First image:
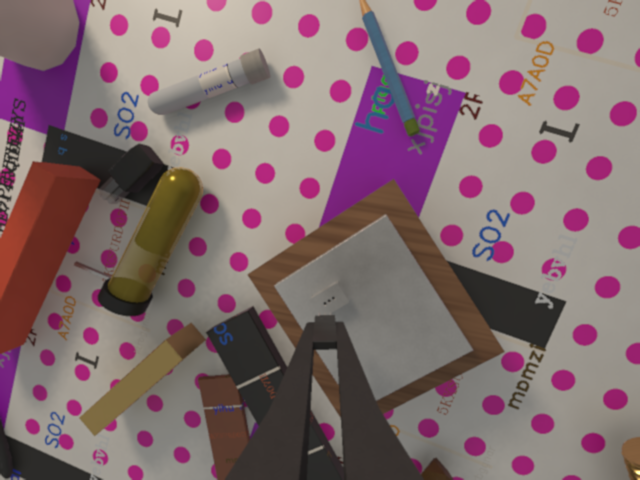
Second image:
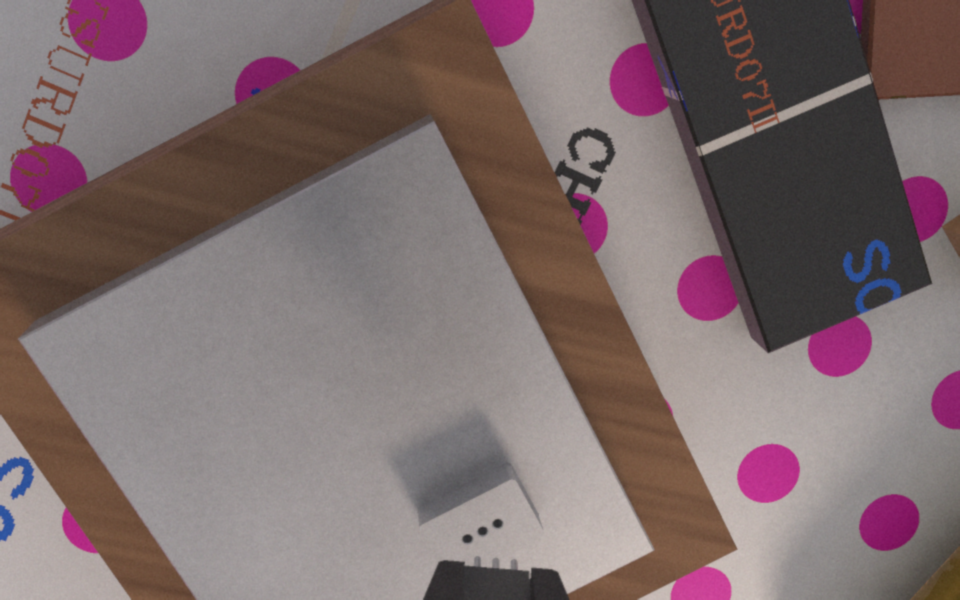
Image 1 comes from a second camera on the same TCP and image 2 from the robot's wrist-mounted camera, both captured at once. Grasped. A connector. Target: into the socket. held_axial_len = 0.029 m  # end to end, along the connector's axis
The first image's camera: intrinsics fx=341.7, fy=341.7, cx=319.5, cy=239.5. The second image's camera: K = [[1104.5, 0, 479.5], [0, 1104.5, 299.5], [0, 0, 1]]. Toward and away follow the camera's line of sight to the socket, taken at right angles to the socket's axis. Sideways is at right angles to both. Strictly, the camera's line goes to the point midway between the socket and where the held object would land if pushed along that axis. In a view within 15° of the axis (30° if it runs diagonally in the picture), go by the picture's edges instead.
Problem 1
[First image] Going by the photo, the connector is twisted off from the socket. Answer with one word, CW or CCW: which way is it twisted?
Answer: CW
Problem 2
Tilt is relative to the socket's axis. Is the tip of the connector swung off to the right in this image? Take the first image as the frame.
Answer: No.
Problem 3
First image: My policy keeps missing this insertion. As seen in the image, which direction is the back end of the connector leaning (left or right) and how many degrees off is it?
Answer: Right, 8.6 degrees
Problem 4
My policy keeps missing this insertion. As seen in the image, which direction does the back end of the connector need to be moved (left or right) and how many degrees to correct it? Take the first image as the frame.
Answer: Left, 8.6 degrees
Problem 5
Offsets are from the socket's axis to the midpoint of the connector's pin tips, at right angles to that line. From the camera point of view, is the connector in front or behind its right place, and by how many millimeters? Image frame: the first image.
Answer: Behind, 2.0 mm
